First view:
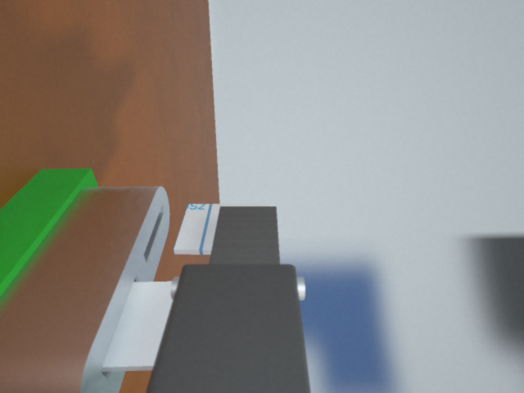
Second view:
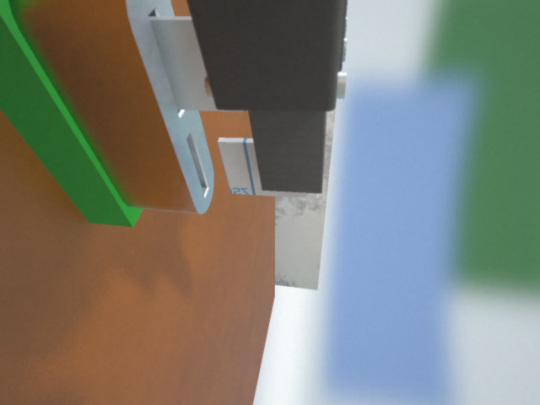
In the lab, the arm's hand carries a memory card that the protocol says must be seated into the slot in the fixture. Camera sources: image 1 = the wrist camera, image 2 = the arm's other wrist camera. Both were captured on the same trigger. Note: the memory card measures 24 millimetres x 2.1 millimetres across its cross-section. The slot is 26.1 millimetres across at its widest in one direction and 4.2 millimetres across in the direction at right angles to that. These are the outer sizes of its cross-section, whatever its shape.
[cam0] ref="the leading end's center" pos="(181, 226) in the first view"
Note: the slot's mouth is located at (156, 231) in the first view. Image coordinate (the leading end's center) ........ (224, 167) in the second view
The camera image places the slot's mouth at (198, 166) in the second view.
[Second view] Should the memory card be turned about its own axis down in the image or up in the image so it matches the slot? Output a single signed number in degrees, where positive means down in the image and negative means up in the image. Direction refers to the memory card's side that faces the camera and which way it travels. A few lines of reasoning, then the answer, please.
Across its leading end, its midline runs from (217, 139) to (231, 191)
Matched to the slot, that would run from (217, 139) to (231, 191)
So it's rolled about 0°
Answer: 0

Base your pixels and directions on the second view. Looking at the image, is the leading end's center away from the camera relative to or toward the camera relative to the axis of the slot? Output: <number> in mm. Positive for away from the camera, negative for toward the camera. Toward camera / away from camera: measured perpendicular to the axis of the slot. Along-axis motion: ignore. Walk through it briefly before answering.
The second view: leading end at (224, 167), slot at (198, 166)
The first view: leading end at (181, 226), slot at (156, 231)
Let g be the gap along the axis, d the offset away from the second view's camera, and s the offset downward in the second view
s ≈ 0.0 mm
In the second view it looks 8.8 mm out along the axis: 0.93 g + 0.36 d = 8.8
In the first view it looks -1.3 mm across the axis (down is positive): -1.0 d + 0.02 s = -1.3
Solving: g = 9.0 mm, d = 1.3 mm
Answer: 1.3
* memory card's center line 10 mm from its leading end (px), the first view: (209, 227)
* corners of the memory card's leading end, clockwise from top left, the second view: (218, 137), (231, 189), (230, 193), (216, 141)
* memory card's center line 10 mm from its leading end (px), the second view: (253, 168)
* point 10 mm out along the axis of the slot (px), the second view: (227, 168)
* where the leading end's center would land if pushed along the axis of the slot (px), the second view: (200, 166)
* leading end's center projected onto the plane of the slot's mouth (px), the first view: (156, 227)

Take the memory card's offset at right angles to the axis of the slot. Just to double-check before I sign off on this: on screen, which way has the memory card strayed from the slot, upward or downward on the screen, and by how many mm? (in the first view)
Upward, 1.3 mm

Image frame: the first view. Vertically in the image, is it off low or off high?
High
